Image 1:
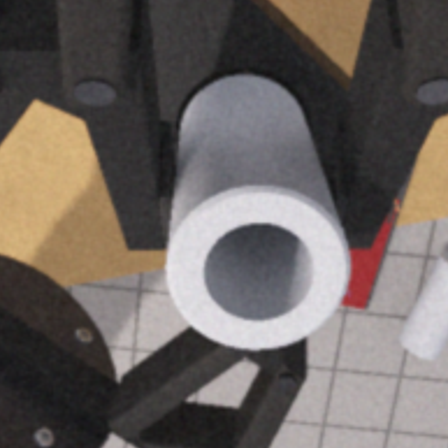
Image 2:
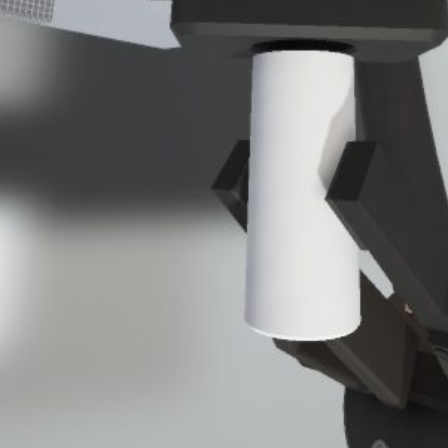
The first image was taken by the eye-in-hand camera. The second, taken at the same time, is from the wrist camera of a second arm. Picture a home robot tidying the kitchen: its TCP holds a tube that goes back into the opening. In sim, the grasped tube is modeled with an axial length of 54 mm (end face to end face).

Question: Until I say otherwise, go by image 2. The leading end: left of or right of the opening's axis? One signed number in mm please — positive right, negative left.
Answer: 0.0
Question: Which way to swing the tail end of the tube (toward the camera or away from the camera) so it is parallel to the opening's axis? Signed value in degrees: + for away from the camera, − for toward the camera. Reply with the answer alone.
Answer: 0
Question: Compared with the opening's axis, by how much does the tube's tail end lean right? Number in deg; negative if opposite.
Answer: 0
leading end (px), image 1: (243, 136)
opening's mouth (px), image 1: (242, 132)
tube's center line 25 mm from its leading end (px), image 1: (249, 186)
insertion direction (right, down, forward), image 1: [-0.01, -0.36, 0.93]
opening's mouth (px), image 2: (303, 49)
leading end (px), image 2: (303, 58)
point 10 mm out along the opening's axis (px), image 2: (303, 91)
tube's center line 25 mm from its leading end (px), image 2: (302, 170)
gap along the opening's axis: 2.2 mm
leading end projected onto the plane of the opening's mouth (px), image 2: (303, 49)
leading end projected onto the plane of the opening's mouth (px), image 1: (243, 132)
